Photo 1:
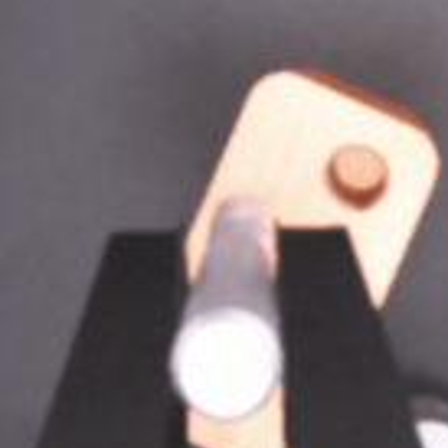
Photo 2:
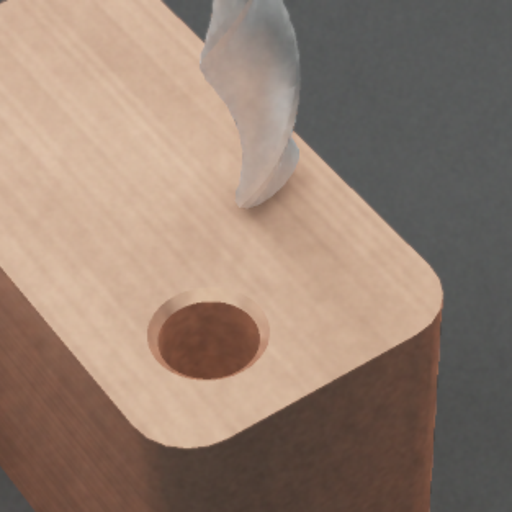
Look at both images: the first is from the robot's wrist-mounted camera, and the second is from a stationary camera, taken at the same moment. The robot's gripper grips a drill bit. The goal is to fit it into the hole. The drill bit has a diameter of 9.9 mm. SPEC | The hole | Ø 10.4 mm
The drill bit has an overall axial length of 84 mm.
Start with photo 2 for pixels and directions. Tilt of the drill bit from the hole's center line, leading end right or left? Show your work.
Leading end at (267, 175)
20 mm back along its center line: (247, 50)
If it were straight, that would be at (262, 30)
The difference has a component of 16.2 px left
At about 10.18 px/mm, that's 16.2 / 10.18 = 1.6 mm
Its rear end leans asin(1.6 / 20) = 5° that way, so its leading end points right
So: Right
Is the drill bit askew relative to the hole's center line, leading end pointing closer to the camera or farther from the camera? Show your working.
If it were straight, the drill bit would be seen about 45° from end-on
It's seen about 38° from end-on
Its rear end leans 45 - 38 = 7° closer to the camera, so its leading end points farther from the camera
So: Farther
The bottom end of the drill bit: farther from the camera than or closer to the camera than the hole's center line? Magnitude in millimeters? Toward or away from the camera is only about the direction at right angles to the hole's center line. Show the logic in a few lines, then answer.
Leading end at (267, 175), hole at (208, 333)
Gap along the axis ≈ 1.1 mm
Pushed straight in, it lands at (267, 183)
Its miss has a component of 146.6 px farther from the camera
Scale that way ≈ 7.08 px/mm
Offset = 146.6 / 7.08 = 20.7 mm
So: Farther, 20.7 mm
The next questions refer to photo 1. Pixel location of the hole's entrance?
(356, 177)
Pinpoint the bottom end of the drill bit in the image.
(241, 208)
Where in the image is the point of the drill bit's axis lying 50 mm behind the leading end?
(235, 275)
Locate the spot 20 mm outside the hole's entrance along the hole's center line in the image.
(351, 195)
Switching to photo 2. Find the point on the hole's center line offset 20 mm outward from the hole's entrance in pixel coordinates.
(198, 191)
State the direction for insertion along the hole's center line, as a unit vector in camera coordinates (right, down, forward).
[0.03, 0.62, 0.79]
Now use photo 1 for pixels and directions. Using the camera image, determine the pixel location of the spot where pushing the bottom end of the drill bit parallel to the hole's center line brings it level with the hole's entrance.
(242, 207)
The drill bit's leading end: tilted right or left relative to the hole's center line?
Left
